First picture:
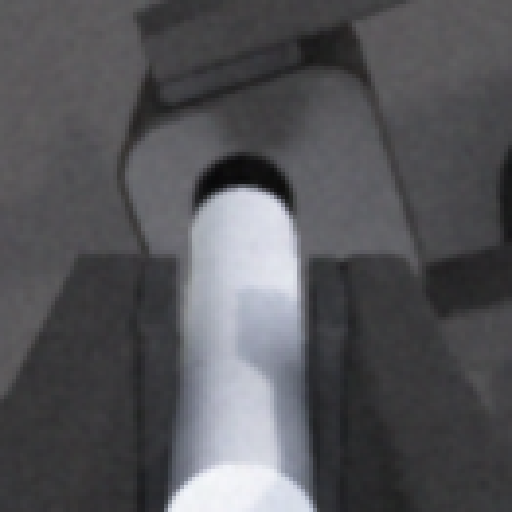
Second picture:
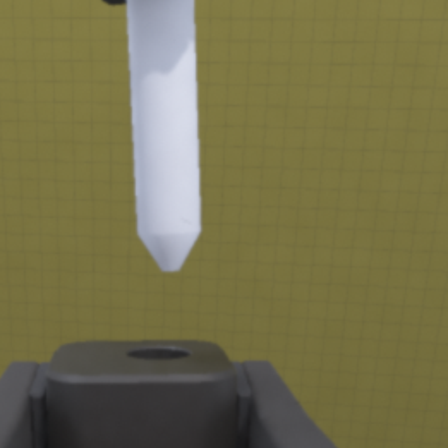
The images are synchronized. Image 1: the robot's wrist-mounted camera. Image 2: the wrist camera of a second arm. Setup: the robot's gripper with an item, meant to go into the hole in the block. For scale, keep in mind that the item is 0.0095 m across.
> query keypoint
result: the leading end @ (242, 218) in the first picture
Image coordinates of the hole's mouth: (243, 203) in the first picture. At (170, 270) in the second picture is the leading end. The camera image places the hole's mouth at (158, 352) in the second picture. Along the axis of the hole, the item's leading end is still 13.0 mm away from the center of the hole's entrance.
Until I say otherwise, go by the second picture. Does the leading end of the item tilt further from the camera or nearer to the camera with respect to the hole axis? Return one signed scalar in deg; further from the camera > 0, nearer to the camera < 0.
0
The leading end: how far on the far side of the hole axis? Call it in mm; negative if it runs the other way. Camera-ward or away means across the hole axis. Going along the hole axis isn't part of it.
-0.5
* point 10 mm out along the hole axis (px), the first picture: (242, 230)
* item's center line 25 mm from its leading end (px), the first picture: (242, 311)
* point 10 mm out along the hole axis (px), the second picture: (158, 289)
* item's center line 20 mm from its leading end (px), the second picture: (165, 133)
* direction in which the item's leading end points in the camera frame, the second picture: [0.05, 0.97, 0.24]
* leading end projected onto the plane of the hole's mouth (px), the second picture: (170, 353)
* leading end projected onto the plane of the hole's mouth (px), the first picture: (243, 184)
